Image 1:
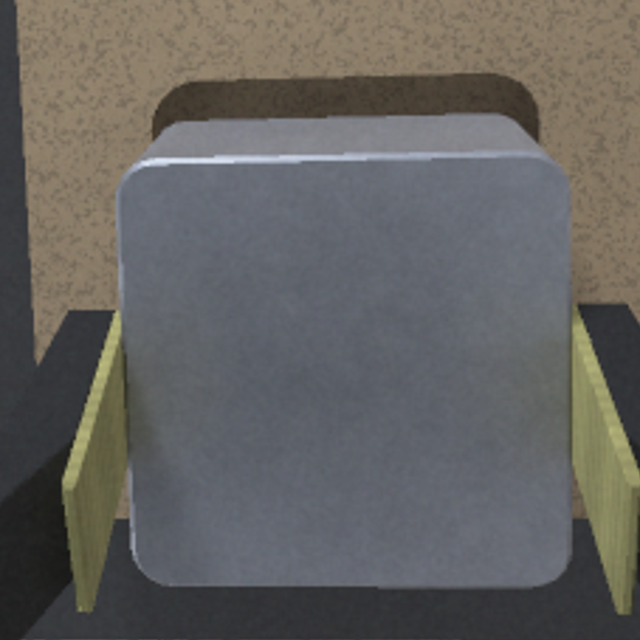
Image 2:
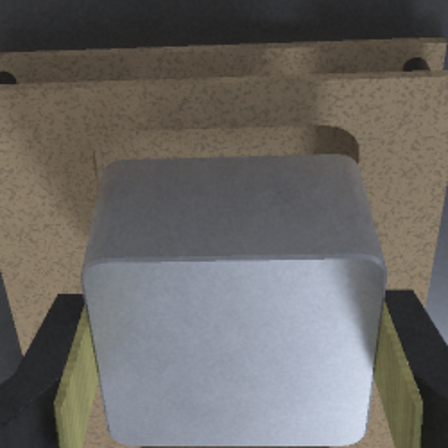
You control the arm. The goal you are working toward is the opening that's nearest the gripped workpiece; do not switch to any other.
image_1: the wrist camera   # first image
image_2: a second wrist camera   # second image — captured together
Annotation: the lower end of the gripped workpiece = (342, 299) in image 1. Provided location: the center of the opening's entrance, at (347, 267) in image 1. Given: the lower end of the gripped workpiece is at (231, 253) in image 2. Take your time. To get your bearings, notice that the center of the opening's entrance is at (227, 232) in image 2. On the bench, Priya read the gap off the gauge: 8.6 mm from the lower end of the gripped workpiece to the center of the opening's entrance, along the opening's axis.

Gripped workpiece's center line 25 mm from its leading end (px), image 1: (344, 368)
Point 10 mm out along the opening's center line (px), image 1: (348, 288)
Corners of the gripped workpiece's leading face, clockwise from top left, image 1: (156, 125), (524, 116), (527, 471), (171, 473)
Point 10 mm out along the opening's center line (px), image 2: (227, 265)
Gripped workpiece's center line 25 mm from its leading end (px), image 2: (233, 351)
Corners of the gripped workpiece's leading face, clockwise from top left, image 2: (102, 160), (358, 154), (342, 332), (126, 334)
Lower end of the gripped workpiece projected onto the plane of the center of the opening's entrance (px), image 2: (230, 225)
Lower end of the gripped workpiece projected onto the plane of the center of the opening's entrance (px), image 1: (342, 280)
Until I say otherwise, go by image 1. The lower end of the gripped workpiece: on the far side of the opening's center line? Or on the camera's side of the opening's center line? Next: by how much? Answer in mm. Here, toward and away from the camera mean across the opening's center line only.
Far side, 2 mm
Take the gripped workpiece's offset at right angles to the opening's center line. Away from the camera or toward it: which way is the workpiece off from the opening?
away
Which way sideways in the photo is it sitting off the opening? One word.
left
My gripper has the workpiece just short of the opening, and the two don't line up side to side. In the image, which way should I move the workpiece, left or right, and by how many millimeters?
Right, 1 mm
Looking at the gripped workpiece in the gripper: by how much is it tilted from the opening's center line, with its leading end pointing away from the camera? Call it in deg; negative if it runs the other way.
0.0
